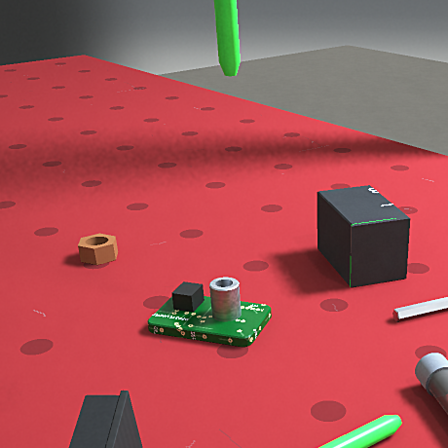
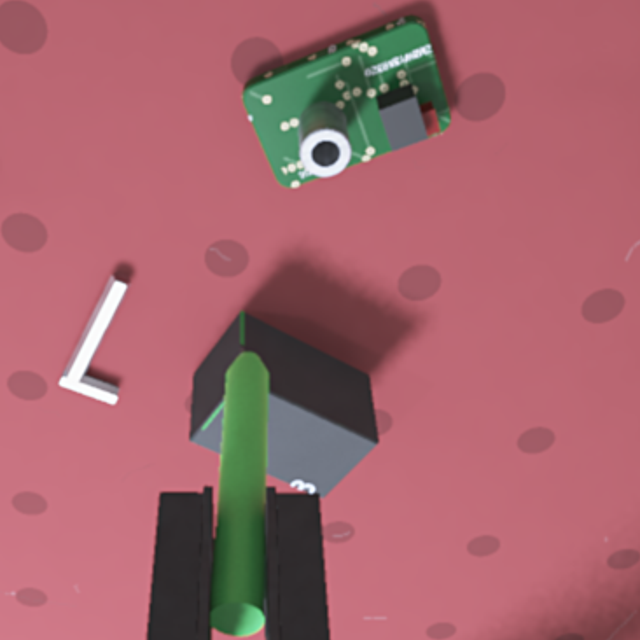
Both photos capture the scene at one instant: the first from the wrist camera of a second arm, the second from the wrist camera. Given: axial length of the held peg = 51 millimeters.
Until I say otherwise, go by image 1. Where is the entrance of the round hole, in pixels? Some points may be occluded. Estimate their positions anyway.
(224, 283)

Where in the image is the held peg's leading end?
(230, 74)

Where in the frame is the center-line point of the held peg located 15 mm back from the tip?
(226, 22)

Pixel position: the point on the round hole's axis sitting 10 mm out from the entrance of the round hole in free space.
(222, 259)

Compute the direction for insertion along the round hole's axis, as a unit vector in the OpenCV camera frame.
[0.00, 0.85, 0.53]

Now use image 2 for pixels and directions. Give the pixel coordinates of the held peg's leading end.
(248, 361)

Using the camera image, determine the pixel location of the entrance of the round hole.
(325, 153)

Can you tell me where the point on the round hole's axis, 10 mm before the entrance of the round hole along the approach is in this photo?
(328, 176)

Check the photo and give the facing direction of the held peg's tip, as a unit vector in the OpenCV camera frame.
[0.02, -0.67, 0.74]

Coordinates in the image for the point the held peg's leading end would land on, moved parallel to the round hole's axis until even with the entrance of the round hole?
(248, 128)

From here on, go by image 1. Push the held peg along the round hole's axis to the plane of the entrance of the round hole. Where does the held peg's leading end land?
(245, 301)

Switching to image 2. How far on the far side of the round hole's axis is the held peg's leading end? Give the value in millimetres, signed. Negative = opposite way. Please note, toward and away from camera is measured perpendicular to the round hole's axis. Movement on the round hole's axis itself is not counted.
-7.4

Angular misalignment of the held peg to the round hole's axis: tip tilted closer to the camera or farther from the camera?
farther

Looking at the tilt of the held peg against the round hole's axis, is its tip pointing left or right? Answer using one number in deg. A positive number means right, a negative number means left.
1

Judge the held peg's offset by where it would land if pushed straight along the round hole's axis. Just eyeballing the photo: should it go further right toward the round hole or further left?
It should go further right.
